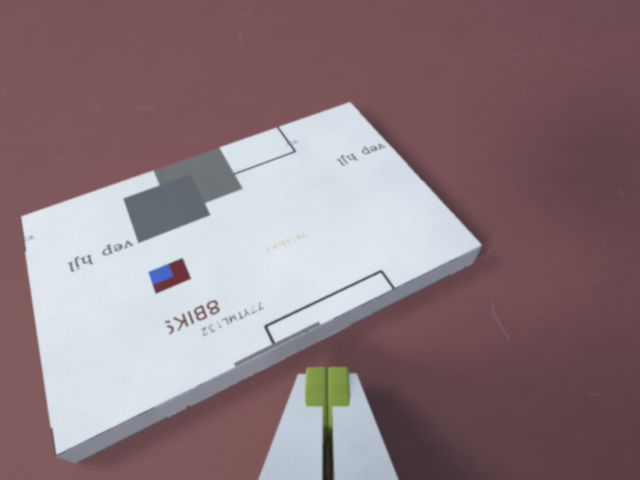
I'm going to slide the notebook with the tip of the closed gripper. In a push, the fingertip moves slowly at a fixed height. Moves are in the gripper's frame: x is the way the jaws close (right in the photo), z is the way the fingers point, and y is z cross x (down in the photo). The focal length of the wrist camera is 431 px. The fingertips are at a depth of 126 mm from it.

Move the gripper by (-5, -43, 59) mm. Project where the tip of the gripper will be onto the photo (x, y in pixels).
(312, 202)

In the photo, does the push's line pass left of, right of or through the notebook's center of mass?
Right of it

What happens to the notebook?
It slides, and turns counterclockwise by about 30° (seen from above).

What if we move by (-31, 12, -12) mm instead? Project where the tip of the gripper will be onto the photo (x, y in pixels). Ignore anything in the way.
(213, 458)

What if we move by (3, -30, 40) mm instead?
(335, 249)

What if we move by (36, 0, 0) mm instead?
(451, 391)
